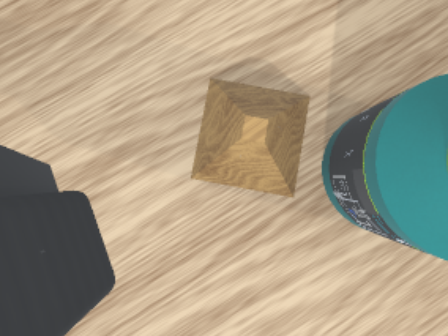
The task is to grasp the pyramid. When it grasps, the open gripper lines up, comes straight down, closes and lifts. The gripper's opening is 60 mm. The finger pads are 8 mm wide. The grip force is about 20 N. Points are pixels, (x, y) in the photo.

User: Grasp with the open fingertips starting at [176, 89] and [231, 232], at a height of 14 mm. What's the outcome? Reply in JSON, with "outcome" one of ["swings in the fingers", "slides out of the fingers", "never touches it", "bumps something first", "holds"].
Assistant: {"outcome": "slides out of the fingers"}
